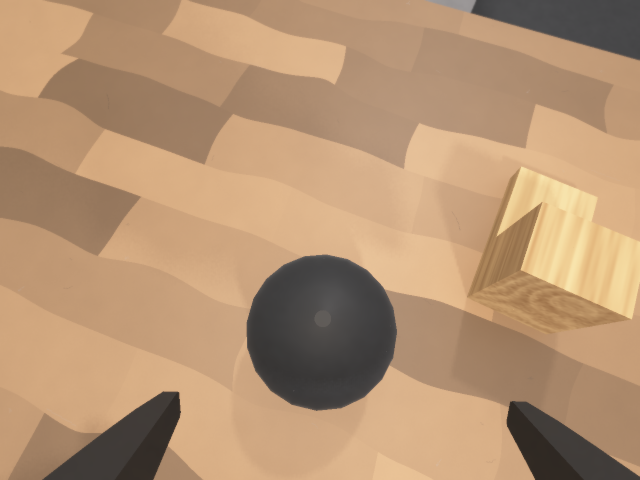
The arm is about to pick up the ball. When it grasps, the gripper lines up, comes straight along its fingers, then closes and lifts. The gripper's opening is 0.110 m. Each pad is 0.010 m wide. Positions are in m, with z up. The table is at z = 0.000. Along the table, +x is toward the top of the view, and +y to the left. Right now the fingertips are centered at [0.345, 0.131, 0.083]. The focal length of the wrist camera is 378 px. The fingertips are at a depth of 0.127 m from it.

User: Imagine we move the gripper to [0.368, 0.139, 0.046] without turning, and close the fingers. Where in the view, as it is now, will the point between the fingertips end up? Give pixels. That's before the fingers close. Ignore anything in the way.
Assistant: [318, 343]

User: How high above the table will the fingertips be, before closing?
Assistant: 0.046 m

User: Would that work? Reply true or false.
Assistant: true

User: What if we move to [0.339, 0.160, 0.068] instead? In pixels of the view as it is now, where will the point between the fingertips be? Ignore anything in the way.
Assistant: [261, 420]

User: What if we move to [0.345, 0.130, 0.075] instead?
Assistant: [346, 405]
